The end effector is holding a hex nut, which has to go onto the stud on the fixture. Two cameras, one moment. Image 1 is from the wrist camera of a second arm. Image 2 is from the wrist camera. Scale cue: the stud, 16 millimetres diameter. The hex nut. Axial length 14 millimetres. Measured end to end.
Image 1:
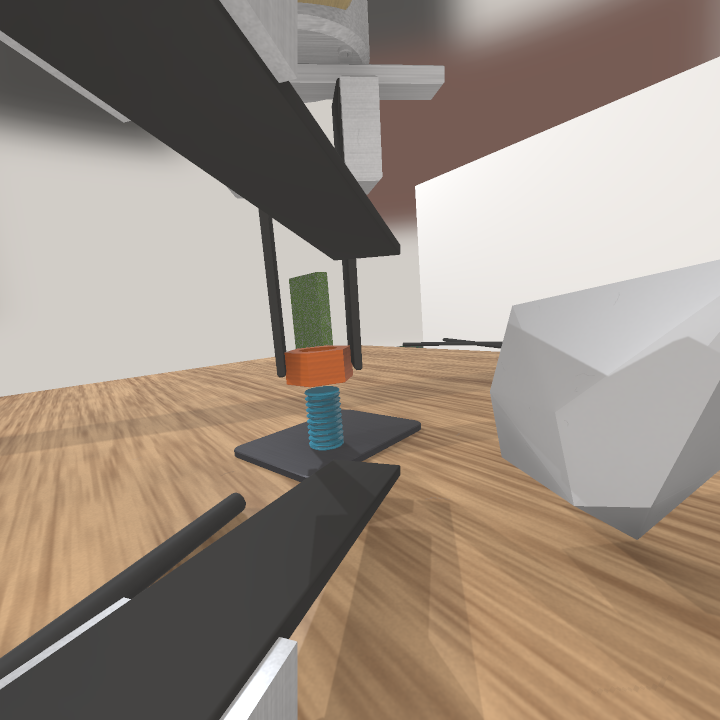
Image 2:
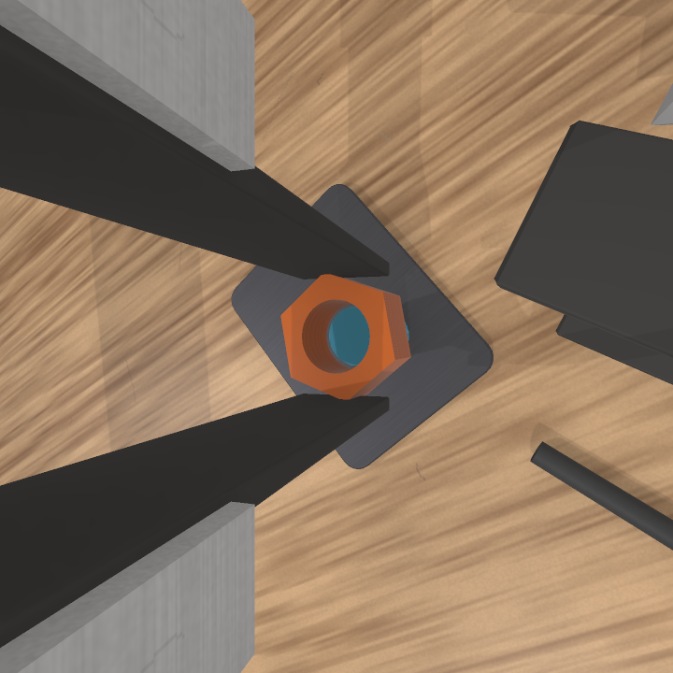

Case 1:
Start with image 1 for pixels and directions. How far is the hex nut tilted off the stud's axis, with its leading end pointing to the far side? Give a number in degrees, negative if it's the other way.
0
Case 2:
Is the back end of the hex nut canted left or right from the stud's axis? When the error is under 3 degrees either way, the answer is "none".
none
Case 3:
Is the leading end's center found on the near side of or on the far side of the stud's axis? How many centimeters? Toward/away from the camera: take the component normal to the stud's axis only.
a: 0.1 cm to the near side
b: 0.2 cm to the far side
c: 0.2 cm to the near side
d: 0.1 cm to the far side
c
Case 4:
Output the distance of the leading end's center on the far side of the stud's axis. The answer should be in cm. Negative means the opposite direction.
-0.2
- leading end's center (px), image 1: (320, 380)
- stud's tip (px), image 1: (321, 389)
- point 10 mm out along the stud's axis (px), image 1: (319, 367)
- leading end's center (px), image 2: (356, 336)
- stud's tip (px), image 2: (355, 335)
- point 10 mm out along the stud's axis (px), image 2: (340, 335)
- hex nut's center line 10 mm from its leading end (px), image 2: (341, 336)
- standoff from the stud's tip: 0.5 cm
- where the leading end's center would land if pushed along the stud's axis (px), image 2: (363, 336)
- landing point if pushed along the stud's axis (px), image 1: (321, 390)
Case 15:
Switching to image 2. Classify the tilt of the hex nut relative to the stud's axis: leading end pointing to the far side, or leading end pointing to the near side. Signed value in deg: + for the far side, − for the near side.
0
